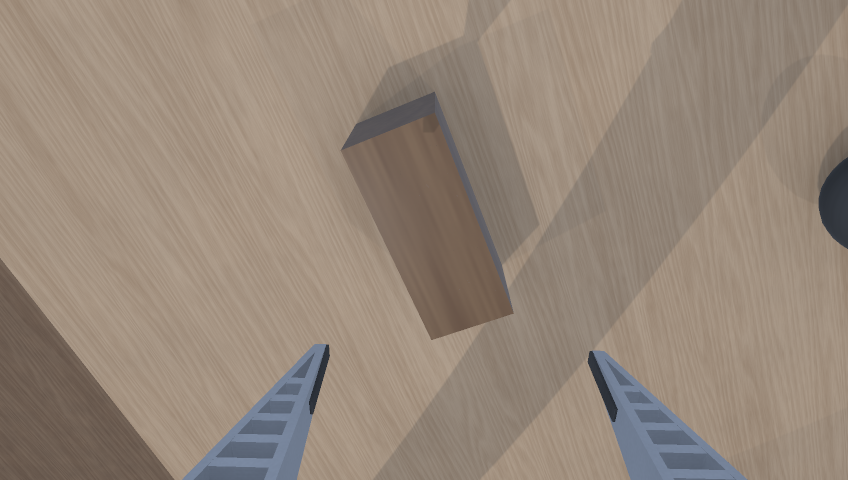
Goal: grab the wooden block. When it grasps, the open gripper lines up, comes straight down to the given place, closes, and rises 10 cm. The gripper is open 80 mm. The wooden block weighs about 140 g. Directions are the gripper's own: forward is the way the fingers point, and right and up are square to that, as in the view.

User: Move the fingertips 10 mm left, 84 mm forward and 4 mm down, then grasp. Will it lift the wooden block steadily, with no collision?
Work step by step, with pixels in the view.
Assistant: Open fingertips: (341, 244) and (517, 248)
Their height above the table: 55 mm
Way in: clear.
Between the pads: nothing. They close 4 mm short of it.
Answer: No.

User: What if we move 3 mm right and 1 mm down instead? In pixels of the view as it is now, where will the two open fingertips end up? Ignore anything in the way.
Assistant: (338, 352) and (596, 359)

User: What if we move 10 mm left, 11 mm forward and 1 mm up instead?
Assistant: (303, 327) and (548, 333)

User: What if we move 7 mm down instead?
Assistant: (330, 367) and (585, 373)

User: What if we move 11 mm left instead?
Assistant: (293, 349) and (551, 355)
